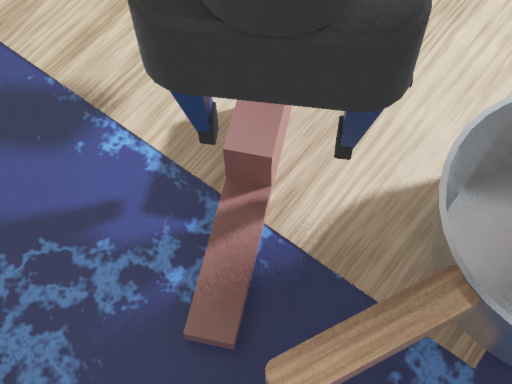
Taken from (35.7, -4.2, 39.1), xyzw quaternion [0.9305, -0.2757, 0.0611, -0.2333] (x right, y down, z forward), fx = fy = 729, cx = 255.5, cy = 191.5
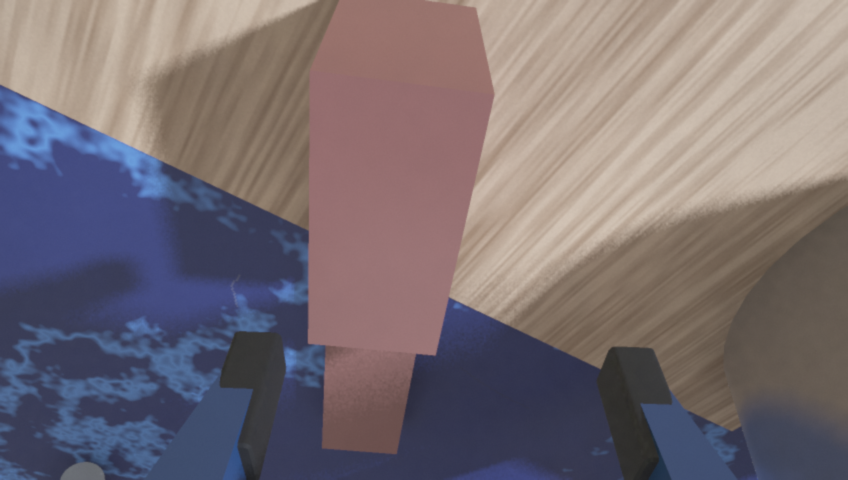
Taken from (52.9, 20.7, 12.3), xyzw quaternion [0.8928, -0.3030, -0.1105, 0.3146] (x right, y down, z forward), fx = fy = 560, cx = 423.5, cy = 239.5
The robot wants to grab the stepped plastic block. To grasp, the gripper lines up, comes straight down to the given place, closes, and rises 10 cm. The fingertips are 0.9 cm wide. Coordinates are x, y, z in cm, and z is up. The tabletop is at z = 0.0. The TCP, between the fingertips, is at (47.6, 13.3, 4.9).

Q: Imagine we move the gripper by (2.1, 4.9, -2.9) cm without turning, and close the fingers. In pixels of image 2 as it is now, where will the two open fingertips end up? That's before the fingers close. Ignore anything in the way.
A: (200, 48) and (548, 67)

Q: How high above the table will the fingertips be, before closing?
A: 2.0 cm

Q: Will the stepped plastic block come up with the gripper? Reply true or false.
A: true

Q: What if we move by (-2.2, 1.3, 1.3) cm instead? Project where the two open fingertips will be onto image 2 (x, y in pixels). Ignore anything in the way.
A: (140, 415) and (481, 427)
